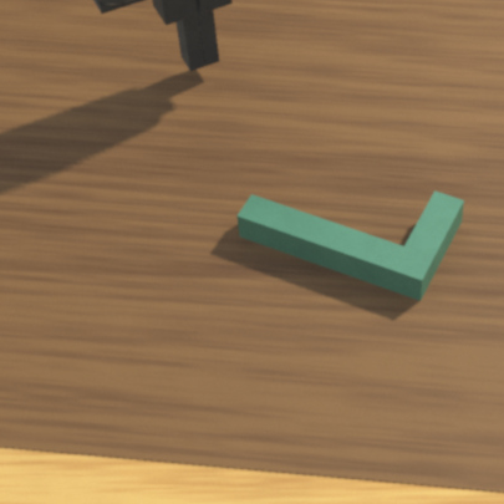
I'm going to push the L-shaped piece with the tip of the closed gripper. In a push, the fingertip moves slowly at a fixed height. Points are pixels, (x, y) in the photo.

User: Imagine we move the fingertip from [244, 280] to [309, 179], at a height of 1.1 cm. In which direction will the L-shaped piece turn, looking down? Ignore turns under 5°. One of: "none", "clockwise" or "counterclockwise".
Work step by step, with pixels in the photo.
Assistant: In the photo, it goes mostly up.
The center of mass is at [363, 242].
The push's line passes left of the center of mass.
Pushing up, left of the center of mass, turns it clockwise.
Answer: clockwise
